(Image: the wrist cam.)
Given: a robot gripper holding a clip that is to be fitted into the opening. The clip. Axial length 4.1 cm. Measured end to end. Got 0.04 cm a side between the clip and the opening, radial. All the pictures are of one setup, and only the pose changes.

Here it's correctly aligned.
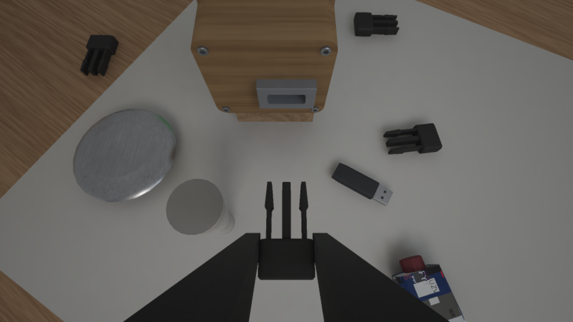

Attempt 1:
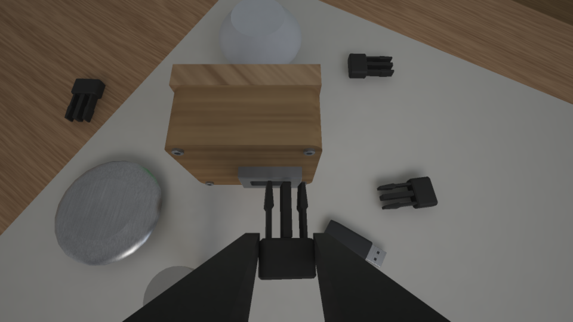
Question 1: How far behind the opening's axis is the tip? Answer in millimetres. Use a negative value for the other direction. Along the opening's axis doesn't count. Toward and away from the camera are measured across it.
-8.0
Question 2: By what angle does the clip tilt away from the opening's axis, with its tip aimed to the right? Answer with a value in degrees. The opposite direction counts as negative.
-1
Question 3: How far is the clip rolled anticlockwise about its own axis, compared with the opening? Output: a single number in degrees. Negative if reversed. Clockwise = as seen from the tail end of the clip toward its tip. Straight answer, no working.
-11
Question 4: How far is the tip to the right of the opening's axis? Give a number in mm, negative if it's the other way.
7.0
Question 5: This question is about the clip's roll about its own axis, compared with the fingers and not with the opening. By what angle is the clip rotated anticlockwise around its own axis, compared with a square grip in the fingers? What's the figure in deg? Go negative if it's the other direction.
-11
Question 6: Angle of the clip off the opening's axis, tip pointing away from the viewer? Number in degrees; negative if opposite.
2
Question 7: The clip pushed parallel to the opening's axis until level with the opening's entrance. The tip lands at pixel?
(285, 179)

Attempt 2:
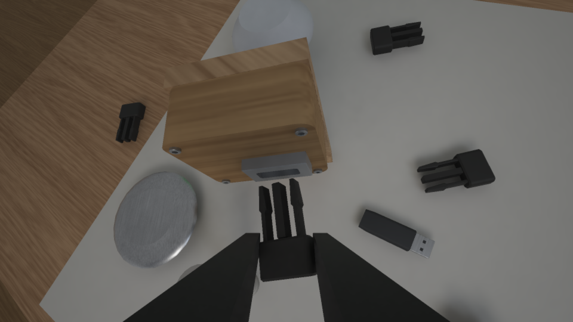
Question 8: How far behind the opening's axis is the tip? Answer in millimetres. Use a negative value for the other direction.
-0.1
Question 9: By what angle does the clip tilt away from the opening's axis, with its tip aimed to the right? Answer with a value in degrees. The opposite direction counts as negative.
-5
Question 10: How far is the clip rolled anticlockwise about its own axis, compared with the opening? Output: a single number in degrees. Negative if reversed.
8
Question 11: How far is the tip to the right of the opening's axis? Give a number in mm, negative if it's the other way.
0.0
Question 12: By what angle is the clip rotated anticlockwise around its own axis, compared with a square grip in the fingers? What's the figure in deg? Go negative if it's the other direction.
22
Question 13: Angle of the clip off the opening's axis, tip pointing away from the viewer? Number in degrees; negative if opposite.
1
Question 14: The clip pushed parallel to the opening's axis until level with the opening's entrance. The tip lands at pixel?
(278, 173)
